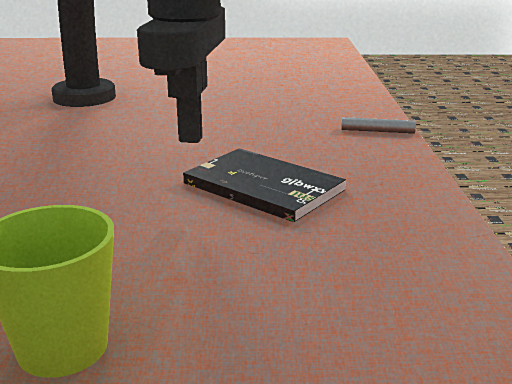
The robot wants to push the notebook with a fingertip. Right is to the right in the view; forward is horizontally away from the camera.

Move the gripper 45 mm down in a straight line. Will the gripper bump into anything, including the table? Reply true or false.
false
